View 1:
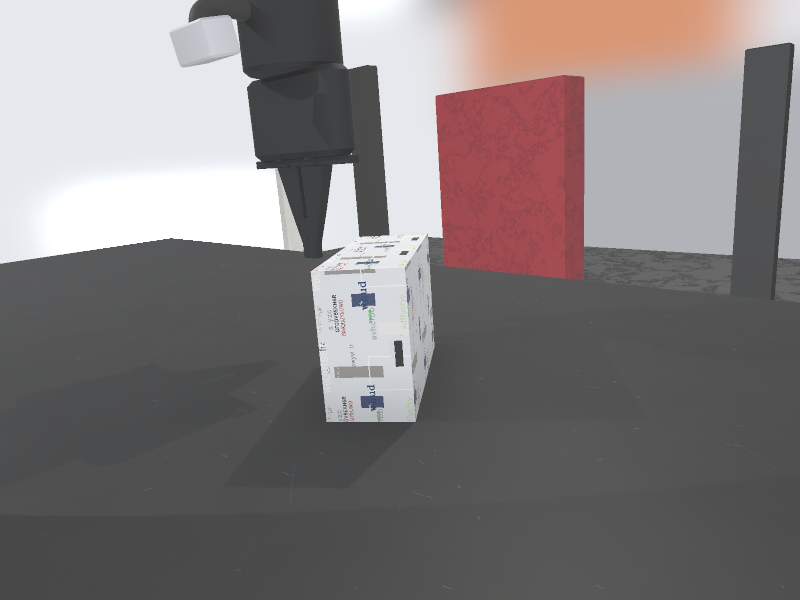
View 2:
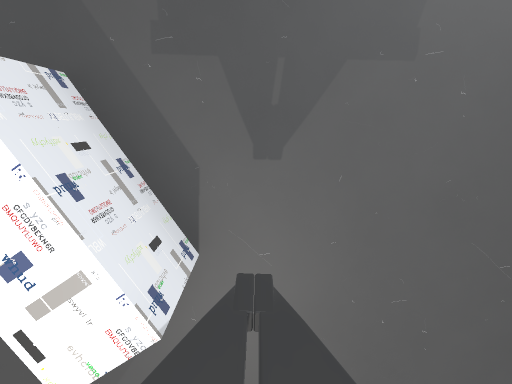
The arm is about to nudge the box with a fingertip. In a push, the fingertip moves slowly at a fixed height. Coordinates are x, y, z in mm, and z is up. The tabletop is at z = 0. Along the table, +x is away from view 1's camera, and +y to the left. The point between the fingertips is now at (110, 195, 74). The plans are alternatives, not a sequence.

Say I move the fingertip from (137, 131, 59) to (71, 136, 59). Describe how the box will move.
It slides along with almost no turn.

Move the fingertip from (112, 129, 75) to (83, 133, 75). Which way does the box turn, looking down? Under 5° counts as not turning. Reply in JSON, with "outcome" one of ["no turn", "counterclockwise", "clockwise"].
{"outcome": "no turn"}

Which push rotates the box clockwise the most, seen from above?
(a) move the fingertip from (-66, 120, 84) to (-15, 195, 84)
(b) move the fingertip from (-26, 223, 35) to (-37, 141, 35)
(a)

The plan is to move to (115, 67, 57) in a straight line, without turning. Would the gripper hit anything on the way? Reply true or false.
false
